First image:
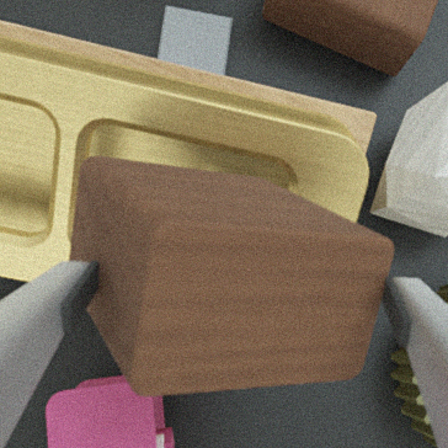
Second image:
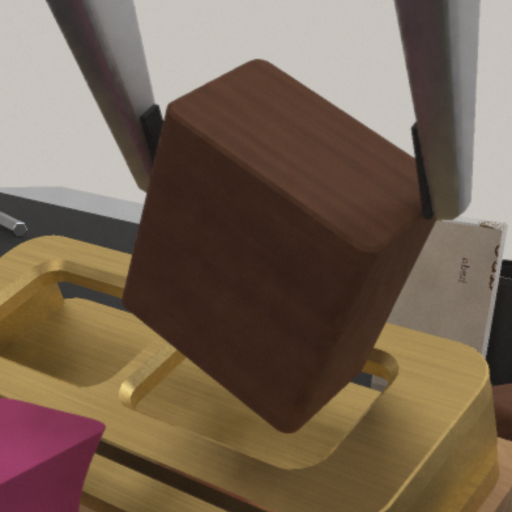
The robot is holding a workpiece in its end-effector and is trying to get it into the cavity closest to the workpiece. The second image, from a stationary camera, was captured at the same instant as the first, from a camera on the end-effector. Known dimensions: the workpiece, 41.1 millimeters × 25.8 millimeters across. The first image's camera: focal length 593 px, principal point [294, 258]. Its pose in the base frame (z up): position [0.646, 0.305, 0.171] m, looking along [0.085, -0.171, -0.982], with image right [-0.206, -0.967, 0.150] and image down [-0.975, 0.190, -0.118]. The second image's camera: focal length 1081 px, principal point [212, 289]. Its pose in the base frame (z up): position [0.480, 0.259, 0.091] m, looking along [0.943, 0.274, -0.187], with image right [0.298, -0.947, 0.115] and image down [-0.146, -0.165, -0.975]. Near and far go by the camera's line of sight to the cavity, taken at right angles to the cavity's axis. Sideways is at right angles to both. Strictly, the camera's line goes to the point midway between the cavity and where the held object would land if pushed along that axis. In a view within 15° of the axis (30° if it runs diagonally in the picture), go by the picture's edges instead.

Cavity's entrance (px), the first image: [181, 210]
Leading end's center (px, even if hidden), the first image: [174, 227]
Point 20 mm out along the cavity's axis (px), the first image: [167, 242]
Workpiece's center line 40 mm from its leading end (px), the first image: [261, 300]
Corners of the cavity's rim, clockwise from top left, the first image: [86, 121], [295, 169], [265, 289], [72, 250]
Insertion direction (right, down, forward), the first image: [-0.04, -0.39, 0.92]
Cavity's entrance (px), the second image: [254, 379]
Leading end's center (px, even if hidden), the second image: [242, 334]
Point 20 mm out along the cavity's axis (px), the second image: [231, 295]
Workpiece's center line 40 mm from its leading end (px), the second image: [301, 169]
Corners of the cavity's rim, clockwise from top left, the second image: [116, 395], [212, 308], [399, 362], [306, 469]
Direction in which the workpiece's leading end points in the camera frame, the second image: [-0.22, 0.68, 0.70]
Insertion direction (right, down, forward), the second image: [0.22, 0.81, 0.55]
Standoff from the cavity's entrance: 11.0 mm
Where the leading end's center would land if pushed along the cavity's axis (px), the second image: [254, 379]
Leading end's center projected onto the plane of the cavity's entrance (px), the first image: [181, 210]
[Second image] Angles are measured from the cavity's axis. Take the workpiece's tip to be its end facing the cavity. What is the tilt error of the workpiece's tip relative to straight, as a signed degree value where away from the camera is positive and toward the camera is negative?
+15.7°
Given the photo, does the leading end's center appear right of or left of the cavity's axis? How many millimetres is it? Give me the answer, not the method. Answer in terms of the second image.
0.0 mm
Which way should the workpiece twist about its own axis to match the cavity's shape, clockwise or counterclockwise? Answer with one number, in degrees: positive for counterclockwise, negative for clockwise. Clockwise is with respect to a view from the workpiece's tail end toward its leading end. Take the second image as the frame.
0.8
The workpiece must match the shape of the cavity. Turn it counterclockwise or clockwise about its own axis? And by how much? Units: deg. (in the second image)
Counterclockwise, 0.8°
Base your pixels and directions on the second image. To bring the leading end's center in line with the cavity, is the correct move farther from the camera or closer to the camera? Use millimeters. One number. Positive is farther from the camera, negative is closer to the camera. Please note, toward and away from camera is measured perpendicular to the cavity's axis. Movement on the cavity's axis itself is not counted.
0.0
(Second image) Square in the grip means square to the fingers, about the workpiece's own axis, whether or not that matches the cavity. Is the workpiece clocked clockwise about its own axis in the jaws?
Yes
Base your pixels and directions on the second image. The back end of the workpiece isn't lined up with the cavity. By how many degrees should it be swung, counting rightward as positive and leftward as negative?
-23.5°
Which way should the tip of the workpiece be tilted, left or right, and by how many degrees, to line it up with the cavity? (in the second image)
Right, 23.5 degrees
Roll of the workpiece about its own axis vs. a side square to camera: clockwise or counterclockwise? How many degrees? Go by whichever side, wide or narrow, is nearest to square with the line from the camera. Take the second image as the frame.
Clockwise, 24.1°
